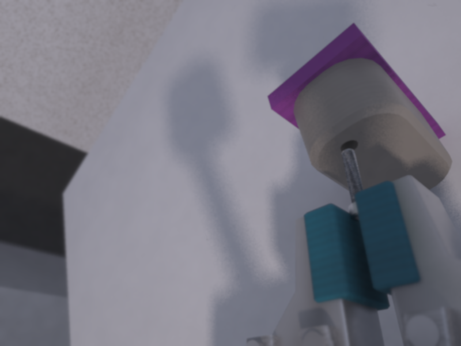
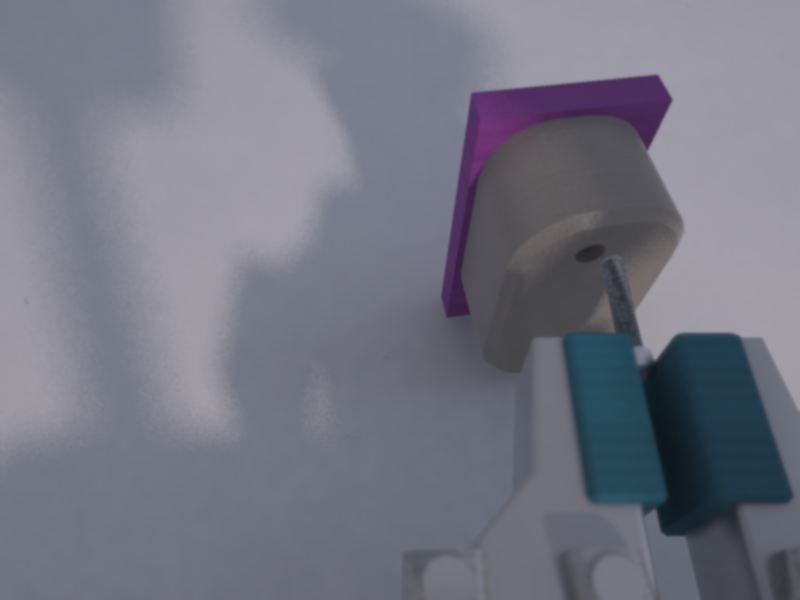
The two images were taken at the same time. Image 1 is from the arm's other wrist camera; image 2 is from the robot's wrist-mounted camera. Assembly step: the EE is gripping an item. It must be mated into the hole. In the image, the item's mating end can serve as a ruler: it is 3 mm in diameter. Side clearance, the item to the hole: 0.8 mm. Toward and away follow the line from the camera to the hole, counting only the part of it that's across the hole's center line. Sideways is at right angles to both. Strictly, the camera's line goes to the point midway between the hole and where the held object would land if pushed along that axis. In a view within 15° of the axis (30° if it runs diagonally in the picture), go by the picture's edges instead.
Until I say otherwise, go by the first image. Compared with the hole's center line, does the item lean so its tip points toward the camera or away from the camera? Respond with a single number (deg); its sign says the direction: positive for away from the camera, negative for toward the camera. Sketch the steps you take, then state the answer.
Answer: If it were straight, the item would be seen about 53° from end-on
It's seen about 56° from end-on
Its rear end leans 56 - 53 = 3° away from the camera, so its tip points toward the camera
Answer: -3
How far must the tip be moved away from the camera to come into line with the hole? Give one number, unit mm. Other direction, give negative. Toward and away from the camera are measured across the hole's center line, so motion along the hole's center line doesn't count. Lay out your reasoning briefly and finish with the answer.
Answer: The first image: tip at x=348, y=152, hole at x=349, y=146
The second image: tip at x=611, y=262, hole at x=590, y=254
Let g be the gap along the axis, d the offset away from the first image's camera, and s the offset to the right in the first image
s ≈ -0.8 mm
In the first image it looks 1.0 mm out along the axis: 0.8 g + 0.61 d = 1.0
In the second image it looks 2.2 mm across the axis (right is positive): -0.7 d + 0.71 s = 2.2
Solving: g = 4.3 mm, d = -4.0 mm
Answer: 4.0
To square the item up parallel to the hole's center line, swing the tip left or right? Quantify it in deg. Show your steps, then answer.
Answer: Tip at x=348, y=152
10 mm back along its center line: x=355, y=189
If it were straight, that would be at x=362, y=185
The difference has a component of 7.8 px left
At about 4.75 px/mm, that's 7.8 / 4.75 = 1.6 mm
Its rear end leans asin(1.6 / 10) = 9° that way, so its tip points right
Answer: Left, 9 degrees
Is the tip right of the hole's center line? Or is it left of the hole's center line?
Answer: Left
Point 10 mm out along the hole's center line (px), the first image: x=363, y=177
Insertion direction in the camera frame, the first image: [-0.12, -0.77, 0.62]
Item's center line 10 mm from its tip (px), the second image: x=626, y=326
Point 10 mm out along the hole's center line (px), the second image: x=614, y=313
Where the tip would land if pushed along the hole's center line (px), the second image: x=601, y=237
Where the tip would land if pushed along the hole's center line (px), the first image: x=342, y=139
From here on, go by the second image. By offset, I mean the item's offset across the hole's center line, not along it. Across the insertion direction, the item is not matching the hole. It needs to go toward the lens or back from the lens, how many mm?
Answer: Back from the lens, 3.4 mm.
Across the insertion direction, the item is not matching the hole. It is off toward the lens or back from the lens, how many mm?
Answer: Toward the lens, 3.4 mm.
